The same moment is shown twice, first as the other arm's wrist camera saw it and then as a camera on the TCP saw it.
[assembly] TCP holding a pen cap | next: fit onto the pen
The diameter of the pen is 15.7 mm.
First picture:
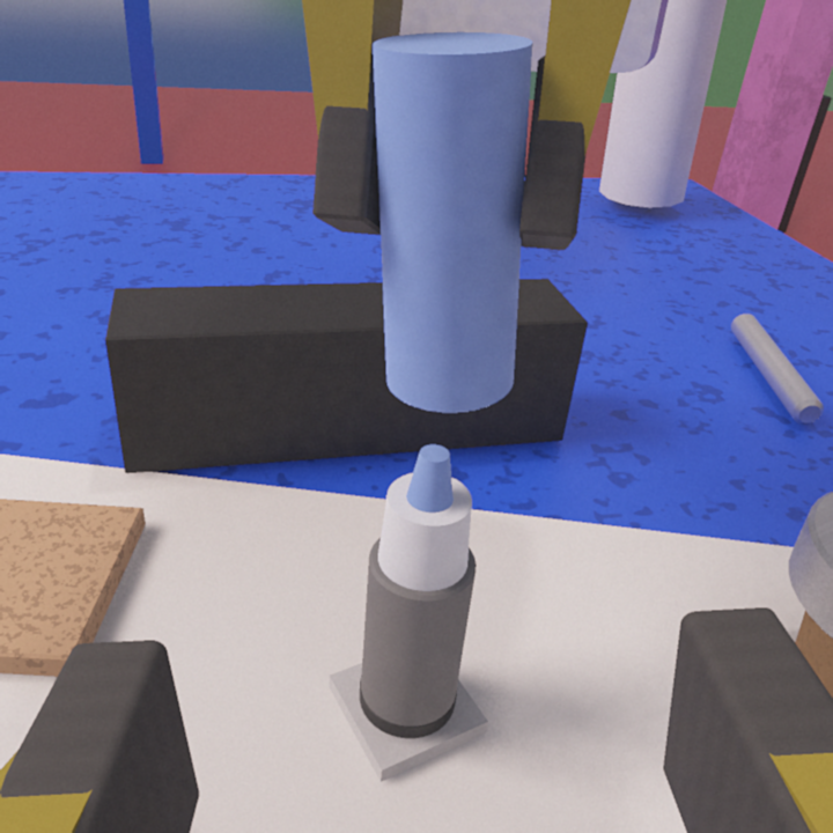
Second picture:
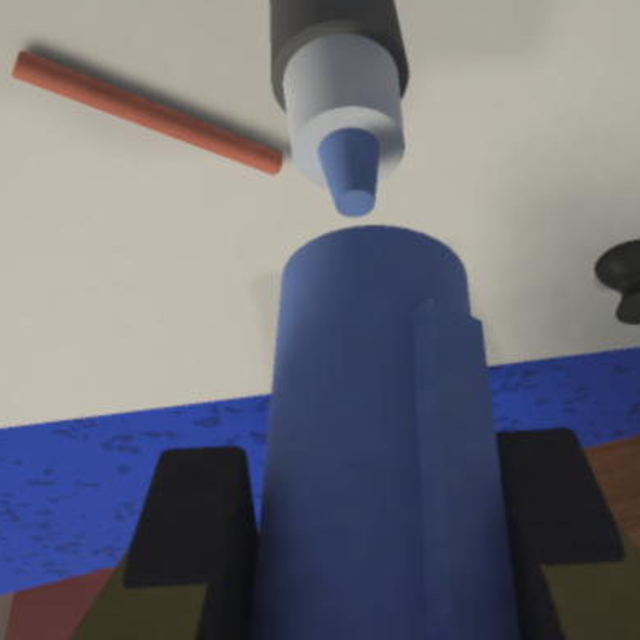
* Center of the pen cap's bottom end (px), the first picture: (449, 379)
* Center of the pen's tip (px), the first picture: (434, 453)
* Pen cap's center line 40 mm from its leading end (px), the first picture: (452, 103)
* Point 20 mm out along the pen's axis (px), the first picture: (447, 342)
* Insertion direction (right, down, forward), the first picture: [-0.08, 0.84, 0.54]
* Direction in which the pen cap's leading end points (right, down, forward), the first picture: [0.02, 0.84, 0.54]
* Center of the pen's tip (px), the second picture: (355, 204)
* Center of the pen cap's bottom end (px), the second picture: (374, 282)
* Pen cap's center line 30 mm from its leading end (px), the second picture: (377, 592)
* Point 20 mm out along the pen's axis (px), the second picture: (372, 350)
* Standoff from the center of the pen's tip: 13 mm
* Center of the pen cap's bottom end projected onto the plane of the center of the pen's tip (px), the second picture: (362, 194)
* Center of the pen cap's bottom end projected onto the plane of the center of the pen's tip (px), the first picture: (441, 448)

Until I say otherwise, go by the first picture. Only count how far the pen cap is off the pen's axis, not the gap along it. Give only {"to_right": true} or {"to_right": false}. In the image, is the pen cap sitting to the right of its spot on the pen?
{"to_right": true}

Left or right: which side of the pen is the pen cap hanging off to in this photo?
right

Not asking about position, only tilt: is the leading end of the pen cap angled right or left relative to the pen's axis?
Right

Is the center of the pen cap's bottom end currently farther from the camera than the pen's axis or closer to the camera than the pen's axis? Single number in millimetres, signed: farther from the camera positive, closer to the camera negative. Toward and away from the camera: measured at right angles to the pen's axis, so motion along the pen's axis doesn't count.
+2
